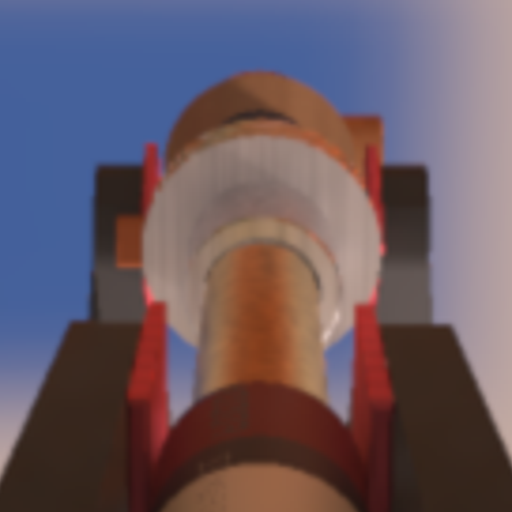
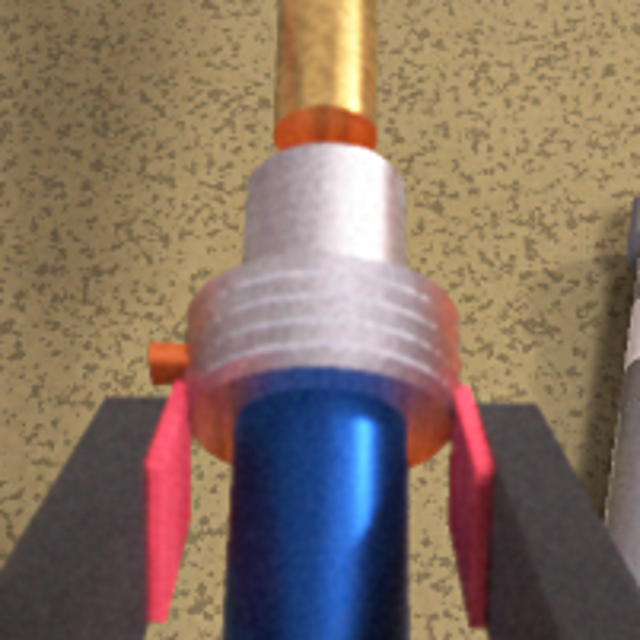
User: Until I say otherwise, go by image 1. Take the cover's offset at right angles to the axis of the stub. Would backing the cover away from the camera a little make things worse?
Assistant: Yes
